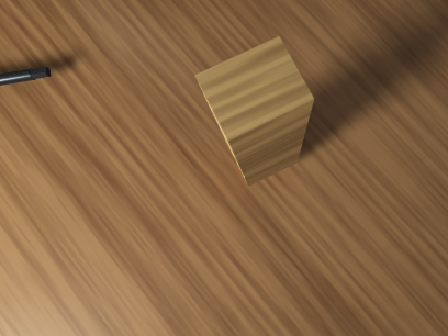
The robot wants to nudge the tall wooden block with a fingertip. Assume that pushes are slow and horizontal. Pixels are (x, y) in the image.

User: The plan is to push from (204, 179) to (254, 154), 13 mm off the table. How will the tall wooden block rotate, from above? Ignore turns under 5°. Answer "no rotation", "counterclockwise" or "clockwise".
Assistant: no rotation
